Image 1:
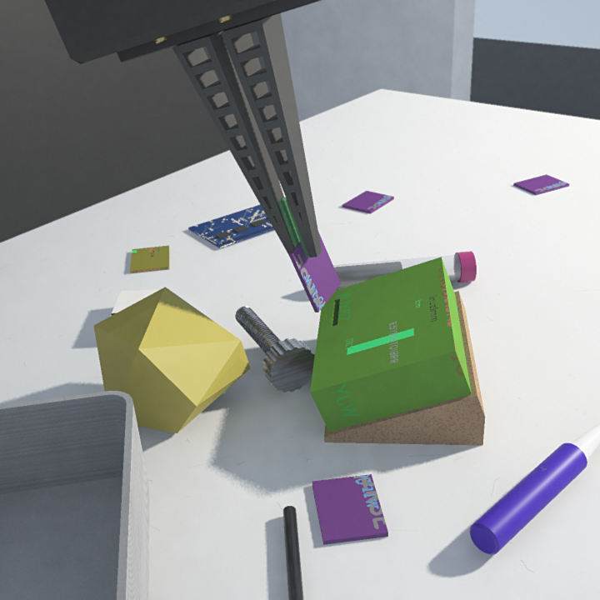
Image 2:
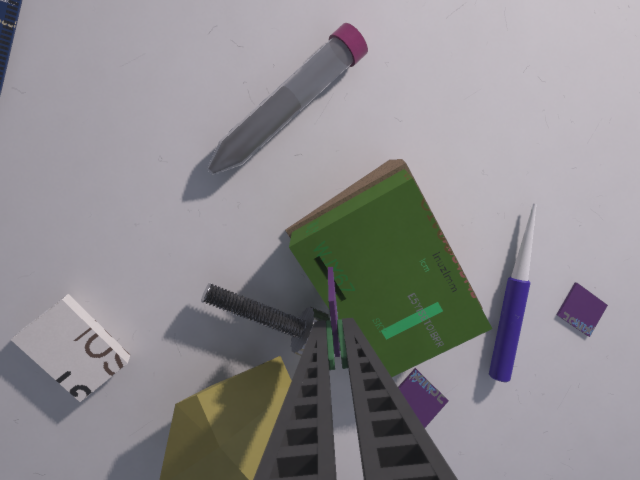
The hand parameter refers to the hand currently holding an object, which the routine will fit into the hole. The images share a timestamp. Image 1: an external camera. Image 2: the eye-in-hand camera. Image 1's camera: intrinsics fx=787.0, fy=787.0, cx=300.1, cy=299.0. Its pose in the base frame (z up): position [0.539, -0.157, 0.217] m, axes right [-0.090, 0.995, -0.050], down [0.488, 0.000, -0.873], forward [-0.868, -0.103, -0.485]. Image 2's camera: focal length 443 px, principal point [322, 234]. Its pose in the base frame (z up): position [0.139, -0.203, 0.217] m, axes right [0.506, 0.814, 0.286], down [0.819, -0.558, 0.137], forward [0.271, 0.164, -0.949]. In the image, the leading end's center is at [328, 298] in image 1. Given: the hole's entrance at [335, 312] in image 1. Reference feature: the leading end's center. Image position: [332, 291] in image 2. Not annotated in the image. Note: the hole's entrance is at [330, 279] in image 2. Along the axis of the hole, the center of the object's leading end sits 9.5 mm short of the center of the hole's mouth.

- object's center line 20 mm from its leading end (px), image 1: [312, 262]
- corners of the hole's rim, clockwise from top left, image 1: [334, 300], [340, 298], [337, 324], [331, 326]
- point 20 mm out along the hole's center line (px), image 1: [320, 277]
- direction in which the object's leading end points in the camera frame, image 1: [0.38, 0.82, 0.42]
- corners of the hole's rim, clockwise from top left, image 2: [313, 259], [319, 255], [346, 299], [340, 302]
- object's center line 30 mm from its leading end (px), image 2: [334, 326]
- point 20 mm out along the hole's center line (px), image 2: [330, 299]
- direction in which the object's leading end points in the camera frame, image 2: [0.00, -0.32, 0.95]
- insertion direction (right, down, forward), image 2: [0.00, -0.32, 0.95]
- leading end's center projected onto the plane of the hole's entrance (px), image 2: [332, 282]
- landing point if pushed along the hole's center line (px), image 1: [335, 314]
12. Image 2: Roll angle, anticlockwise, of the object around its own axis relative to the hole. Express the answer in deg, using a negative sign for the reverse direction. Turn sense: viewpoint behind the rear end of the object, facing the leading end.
-24.7
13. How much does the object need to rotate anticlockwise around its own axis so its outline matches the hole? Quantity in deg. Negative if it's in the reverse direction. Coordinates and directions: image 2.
24.7
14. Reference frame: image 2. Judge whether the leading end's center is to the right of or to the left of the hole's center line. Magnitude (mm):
right, 1 mm
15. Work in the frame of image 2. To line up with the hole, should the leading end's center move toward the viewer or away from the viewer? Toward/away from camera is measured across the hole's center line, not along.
toward
